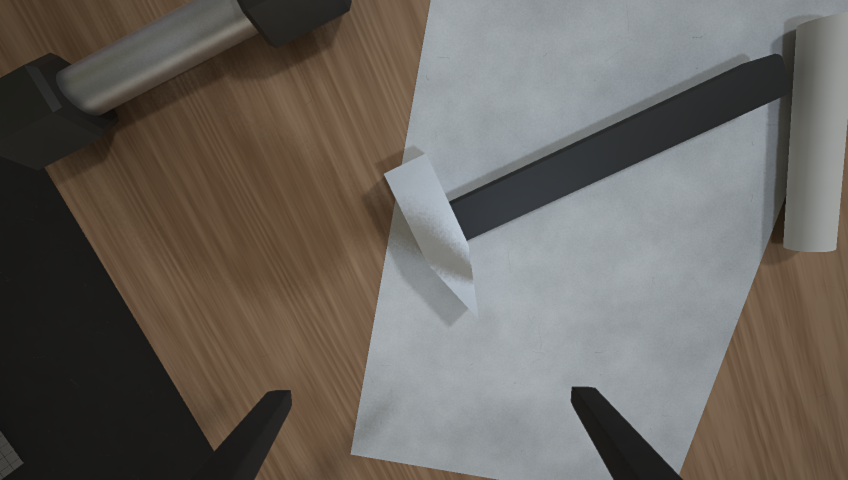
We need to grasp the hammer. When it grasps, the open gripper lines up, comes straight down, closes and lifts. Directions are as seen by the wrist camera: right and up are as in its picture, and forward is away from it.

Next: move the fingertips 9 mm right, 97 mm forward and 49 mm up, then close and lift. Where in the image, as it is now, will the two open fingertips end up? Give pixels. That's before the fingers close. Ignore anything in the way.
(363, 246) and (522, 244)

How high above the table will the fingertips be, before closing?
10 mm

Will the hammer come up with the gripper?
Yes
